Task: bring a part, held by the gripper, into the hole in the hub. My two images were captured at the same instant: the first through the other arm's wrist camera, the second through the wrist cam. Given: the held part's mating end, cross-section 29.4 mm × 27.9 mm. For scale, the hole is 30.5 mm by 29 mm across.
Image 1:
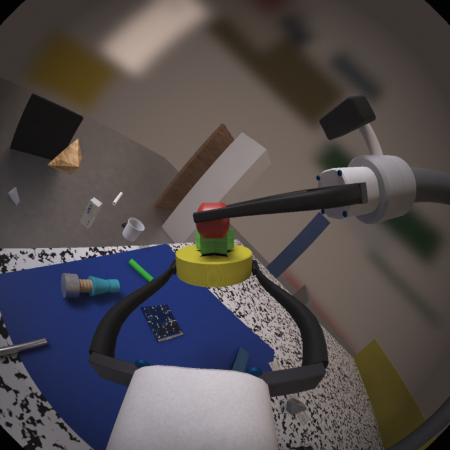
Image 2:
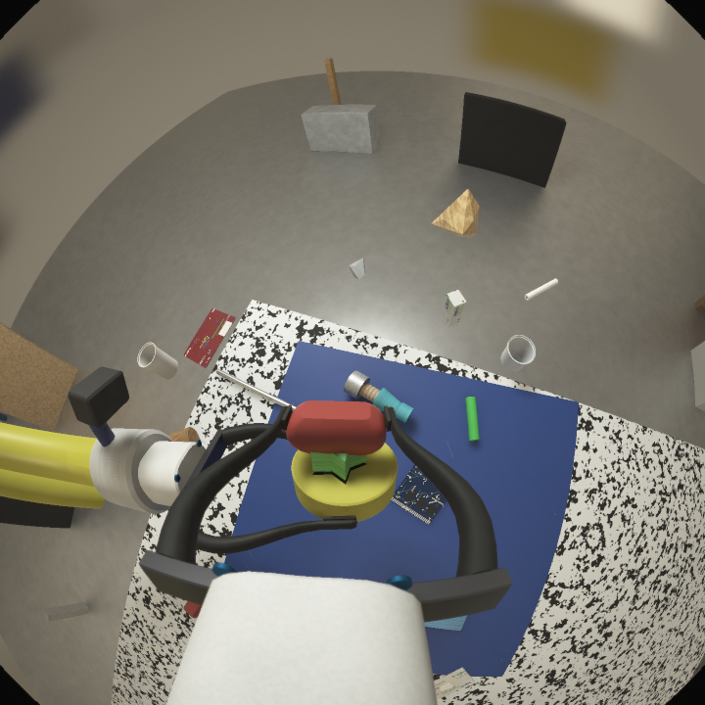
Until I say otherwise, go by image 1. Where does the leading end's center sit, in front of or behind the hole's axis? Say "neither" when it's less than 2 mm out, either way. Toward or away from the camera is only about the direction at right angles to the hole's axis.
neither
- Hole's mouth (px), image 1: [214, 252]
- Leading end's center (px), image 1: [214, 249]
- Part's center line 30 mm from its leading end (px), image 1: [214, 209]
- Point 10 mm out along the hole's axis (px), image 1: [214, 238]
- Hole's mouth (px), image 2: [338, 463]
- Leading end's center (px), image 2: [338, 461]
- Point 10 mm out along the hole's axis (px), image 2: [337, 450]
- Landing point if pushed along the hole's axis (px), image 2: [338, 463]
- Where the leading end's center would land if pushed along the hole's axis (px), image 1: [214, 252]
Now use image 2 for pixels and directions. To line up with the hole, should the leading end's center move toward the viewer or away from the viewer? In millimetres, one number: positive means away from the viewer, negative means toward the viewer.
0
